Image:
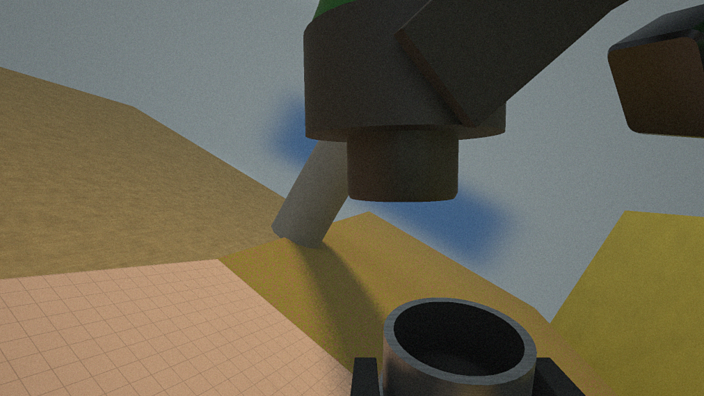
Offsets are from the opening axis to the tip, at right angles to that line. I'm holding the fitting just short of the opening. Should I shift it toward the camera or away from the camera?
I should shift it toward the camera.

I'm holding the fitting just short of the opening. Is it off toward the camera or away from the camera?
It's off away from the camera.

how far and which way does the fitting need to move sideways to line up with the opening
13.5 mm right

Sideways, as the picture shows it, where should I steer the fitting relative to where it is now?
Further right

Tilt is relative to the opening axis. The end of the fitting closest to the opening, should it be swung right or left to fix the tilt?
It should be swung left.

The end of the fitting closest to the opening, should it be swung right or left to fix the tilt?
It should be swung left.

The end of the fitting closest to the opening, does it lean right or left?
It leans right.

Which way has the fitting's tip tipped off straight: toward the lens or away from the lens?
Toward the lens, by 7°.

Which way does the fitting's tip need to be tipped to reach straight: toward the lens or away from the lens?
Away from the lens, by 7°.

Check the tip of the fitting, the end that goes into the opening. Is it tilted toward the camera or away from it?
Toward the camera
